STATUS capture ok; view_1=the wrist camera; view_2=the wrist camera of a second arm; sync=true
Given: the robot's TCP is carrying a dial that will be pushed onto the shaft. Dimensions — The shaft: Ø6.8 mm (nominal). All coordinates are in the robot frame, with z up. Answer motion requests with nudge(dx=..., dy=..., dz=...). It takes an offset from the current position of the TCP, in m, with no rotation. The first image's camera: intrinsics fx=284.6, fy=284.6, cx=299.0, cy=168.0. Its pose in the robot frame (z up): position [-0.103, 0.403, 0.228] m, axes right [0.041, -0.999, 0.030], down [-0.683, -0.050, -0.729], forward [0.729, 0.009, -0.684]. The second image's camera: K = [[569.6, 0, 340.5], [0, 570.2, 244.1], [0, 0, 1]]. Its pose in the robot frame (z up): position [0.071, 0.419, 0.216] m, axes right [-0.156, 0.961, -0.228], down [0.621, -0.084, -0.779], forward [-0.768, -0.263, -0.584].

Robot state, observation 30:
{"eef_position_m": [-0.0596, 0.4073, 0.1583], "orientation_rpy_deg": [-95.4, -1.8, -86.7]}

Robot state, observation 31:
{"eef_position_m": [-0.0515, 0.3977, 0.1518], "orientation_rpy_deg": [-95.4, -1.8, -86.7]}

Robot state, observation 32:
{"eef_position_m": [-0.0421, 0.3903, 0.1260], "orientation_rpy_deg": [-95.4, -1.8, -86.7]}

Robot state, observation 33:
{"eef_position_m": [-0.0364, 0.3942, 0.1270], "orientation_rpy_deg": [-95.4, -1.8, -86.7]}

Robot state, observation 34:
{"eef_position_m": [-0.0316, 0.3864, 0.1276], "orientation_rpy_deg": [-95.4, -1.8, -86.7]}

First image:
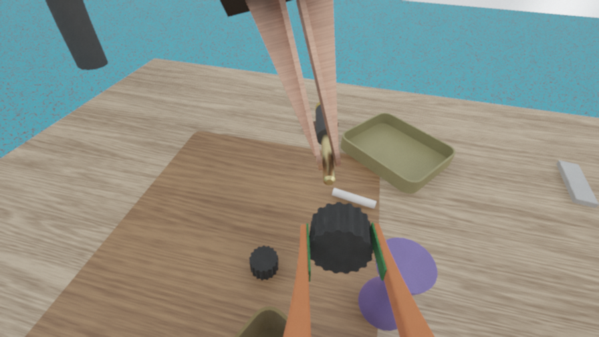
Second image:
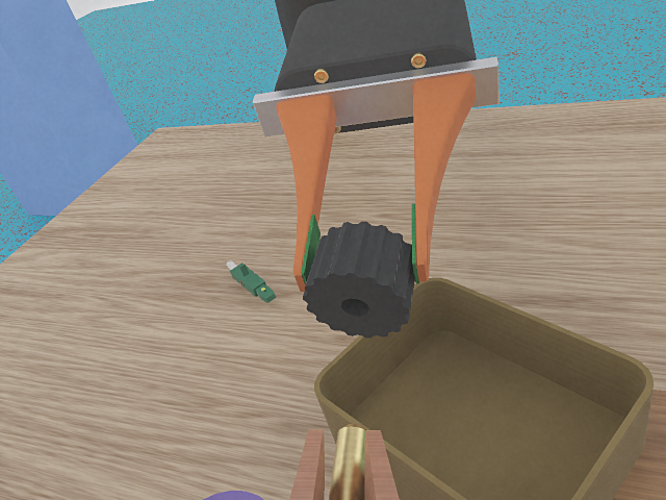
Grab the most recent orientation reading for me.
[-95.4, -1.8, -86.7]
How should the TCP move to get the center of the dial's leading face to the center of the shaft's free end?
nudge(dx=0.0304, dy=0.0032, dz=-0.0046)
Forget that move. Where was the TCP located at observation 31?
[-0.0515, 0.3977, 0.1518]
